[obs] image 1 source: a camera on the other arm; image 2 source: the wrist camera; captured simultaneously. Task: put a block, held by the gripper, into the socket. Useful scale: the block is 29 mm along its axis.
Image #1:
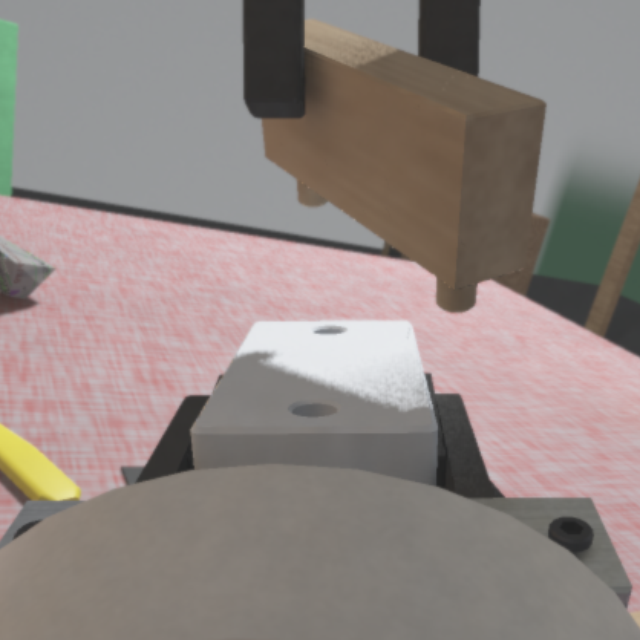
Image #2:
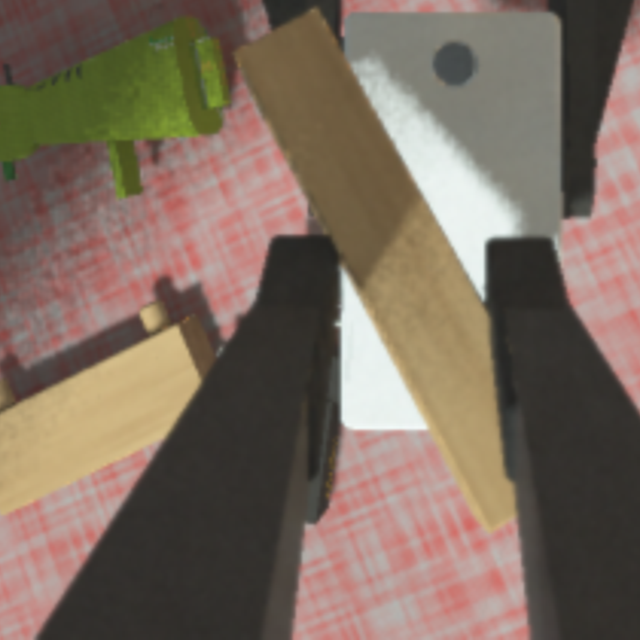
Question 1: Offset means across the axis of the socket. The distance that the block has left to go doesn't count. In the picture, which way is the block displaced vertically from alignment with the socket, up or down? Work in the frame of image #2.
Down
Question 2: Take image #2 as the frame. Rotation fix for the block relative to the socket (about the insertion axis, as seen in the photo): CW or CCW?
CW
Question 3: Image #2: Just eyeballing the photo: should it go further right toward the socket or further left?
It should go further right.
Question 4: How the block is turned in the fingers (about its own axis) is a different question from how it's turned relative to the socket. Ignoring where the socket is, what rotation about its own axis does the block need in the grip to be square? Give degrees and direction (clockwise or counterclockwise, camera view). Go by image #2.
30° clockwise
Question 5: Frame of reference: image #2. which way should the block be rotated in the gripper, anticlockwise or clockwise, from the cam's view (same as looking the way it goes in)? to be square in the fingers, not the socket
clockwise
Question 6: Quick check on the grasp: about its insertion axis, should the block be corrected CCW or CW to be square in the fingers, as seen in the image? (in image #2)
CW
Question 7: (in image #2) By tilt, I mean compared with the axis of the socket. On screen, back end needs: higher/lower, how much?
Lower, 17°
